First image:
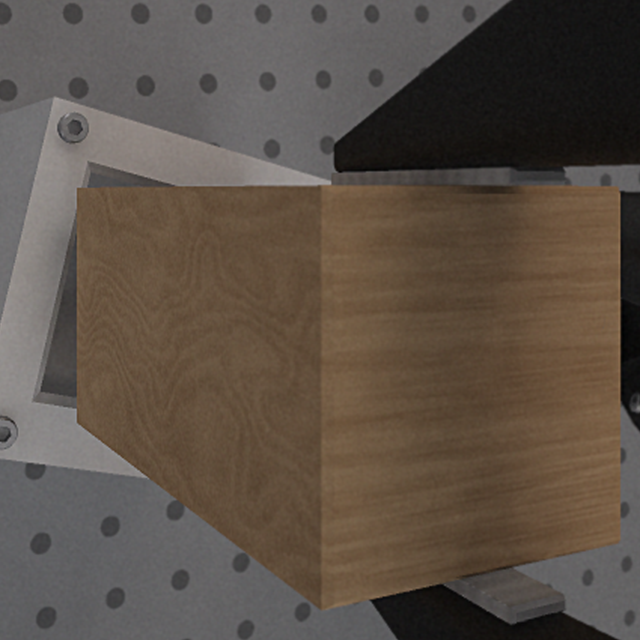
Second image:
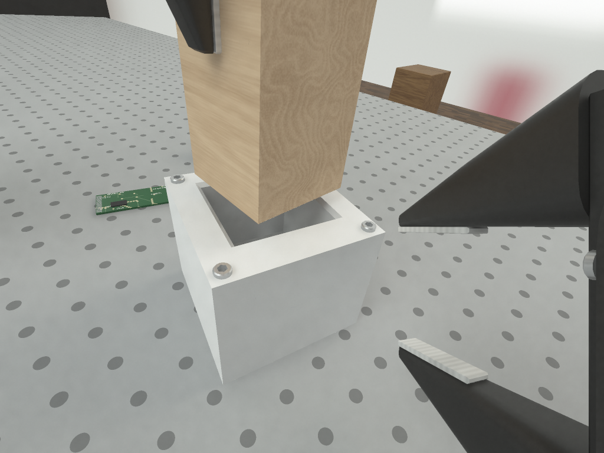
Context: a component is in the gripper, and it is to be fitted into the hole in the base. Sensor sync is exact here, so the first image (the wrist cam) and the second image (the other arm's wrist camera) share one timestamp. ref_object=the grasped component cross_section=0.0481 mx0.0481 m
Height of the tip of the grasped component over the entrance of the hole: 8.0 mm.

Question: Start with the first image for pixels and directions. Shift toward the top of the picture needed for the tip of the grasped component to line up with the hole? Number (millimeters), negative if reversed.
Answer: -2
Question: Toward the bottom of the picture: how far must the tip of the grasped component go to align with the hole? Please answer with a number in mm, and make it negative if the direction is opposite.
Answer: 2
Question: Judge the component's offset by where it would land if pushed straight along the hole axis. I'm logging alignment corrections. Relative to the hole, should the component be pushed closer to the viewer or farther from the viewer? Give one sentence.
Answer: It should be pushed farther from the viewer.
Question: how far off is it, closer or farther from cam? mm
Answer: closer, 2 mm
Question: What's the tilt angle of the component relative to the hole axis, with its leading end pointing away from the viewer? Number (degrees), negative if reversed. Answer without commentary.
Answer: 0.0
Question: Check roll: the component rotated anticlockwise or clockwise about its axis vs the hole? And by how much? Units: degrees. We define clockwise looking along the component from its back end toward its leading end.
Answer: Anticlockwise, 13.9 degrees
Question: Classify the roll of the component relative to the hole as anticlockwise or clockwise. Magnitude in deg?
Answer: Anticlockwise, 13.9 degrees
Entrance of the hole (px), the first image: x=167, y=303
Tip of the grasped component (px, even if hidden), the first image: x=179, y=298
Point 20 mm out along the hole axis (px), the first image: x=212, y=316
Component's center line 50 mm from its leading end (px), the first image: x=328, y=338
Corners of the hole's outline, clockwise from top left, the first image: x=93, y=172, x=278, y=222, x=235, y=425, x=42, y=393
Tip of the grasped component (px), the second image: x=268, y=182
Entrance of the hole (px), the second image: x=265, y=199
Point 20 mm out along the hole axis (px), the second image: x=267, y=160
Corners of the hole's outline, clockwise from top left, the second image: x=200, y=184, x=287, y=169, x=336, y=215, x=234, y=243
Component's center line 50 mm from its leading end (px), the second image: x=272, y=63
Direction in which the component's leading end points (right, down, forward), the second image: [-0.09, 0.80, 0.60]
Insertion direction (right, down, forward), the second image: [-0.09, 0.80, 0.60]
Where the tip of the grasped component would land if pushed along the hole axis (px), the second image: x=267, y=197
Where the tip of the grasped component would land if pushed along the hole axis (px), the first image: x=162, y=294
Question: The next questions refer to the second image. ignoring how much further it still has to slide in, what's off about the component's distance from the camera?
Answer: it's too far
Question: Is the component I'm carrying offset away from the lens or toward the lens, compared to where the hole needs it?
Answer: It's offset away from the lens.
